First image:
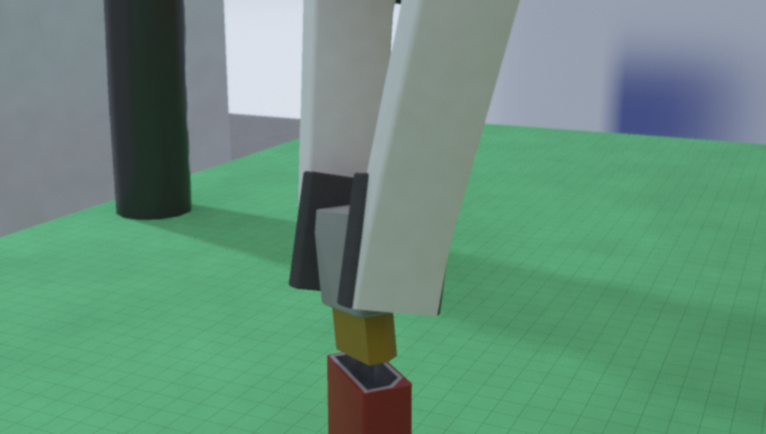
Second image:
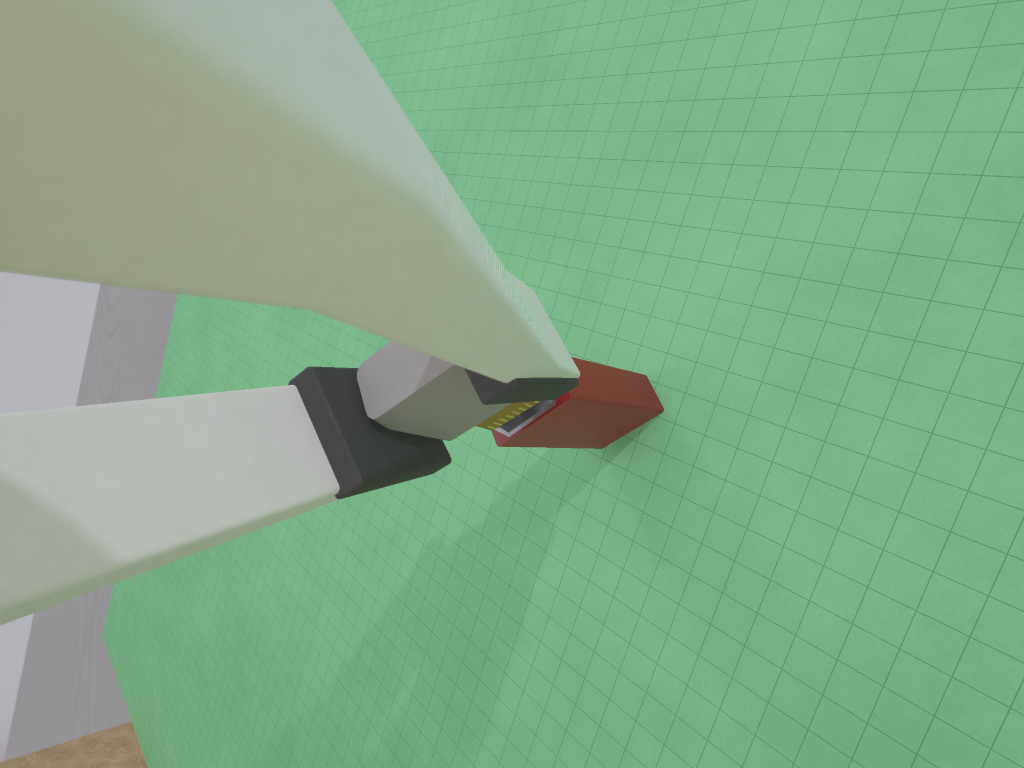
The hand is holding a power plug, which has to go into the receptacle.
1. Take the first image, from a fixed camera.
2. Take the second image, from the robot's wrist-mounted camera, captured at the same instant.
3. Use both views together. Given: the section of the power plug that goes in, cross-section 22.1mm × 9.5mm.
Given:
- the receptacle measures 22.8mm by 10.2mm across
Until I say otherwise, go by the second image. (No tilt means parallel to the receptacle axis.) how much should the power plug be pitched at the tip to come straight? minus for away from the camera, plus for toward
+8°
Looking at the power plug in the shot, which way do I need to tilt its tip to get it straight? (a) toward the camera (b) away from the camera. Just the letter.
a
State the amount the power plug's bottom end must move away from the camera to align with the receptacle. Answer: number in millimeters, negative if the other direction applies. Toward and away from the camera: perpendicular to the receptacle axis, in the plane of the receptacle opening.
-0.2
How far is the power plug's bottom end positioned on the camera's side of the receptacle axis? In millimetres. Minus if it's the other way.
-0.2
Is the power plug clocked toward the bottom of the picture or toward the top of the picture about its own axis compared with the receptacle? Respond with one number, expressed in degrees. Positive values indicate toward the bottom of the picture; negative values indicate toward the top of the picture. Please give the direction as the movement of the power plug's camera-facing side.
-1
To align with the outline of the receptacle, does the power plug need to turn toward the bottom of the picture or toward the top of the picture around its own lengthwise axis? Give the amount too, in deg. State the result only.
Down, 1 deg
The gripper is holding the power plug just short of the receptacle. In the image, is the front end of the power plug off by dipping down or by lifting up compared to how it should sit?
down
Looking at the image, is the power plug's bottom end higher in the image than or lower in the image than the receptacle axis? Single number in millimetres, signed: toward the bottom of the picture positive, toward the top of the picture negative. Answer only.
+0.2
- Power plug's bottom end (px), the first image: [368, 354]
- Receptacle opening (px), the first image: [368, 369]
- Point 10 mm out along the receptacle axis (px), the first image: [367, 334]
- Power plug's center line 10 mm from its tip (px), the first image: [365, 317]
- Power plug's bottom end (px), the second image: [511, 399]
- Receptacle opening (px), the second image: [523, 400]
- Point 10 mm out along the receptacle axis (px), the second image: [496, 397]
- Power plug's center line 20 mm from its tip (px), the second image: [463, 382]
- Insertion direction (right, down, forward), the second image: [0.65, 0.10, 0.75]
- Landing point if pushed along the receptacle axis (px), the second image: [522, 401]
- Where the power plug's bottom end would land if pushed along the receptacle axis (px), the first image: [368, 369]
